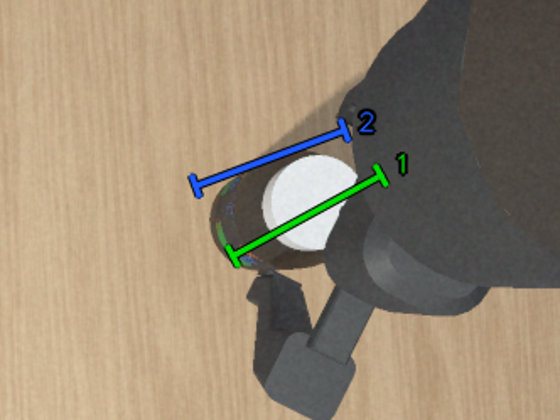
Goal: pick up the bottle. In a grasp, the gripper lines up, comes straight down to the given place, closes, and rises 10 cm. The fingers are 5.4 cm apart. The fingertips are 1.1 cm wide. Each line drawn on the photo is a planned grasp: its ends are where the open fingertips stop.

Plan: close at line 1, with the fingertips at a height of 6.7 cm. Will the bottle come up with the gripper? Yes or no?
Yes
